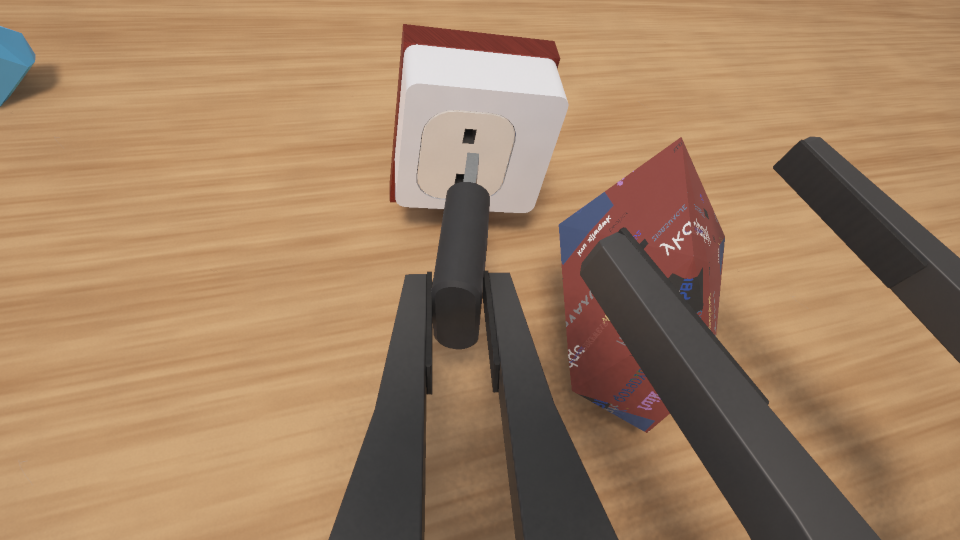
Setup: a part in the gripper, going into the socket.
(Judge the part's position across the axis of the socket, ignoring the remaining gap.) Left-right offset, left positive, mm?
-2 mm
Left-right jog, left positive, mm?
2 mm
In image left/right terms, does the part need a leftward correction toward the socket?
Yes
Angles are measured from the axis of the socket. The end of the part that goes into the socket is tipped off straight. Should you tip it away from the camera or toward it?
away
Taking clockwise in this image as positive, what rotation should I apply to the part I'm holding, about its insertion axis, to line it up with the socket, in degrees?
+8°
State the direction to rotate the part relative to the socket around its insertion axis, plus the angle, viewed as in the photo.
clockwise, 8°
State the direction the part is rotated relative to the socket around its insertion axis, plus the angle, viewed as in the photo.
counterclockwise, 8°
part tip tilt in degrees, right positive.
11
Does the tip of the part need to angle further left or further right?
Further left
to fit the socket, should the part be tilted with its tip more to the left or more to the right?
left
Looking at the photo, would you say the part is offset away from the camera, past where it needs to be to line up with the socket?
No
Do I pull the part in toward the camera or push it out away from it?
Push it out away from the camera, 8 mm.
